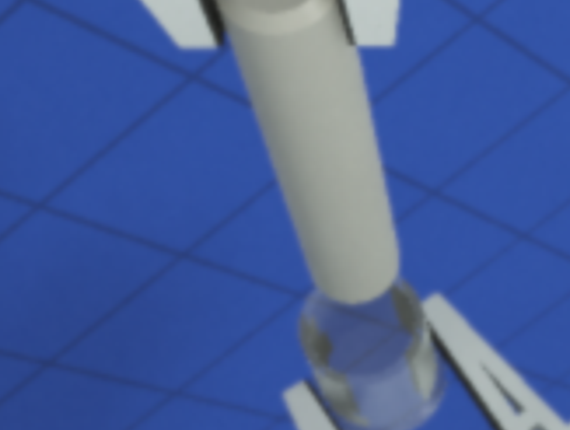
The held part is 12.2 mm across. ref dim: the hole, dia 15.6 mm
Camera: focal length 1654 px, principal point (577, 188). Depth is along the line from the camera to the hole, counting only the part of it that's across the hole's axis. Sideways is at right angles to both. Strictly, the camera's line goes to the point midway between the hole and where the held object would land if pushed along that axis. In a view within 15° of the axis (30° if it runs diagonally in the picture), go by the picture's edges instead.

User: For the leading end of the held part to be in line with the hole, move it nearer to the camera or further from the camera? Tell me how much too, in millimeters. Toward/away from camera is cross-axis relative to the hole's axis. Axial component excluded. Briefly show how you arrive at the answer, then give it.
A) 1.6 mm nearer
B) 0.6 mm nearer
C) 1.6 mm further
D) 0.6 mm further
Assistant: Tip at (355, 265), hole at (362, 325)
Gap along the axis ≈ 18.6 mm
Pushed straight in, it lands at (370, 311)
Its miss has a component of 10.5 px further from the camera
Scale that way ≈ 6.38 px/mm
Offset = 10.5 / 6.38 = 1.6 mm
Answer: A
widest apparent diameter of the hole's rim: 107 px
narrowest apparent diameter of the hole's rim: 99 px
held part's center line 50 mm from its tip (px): (309, 98)
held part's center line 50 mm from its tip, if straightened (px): (300, 97)
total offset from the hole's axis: 2.5 mm
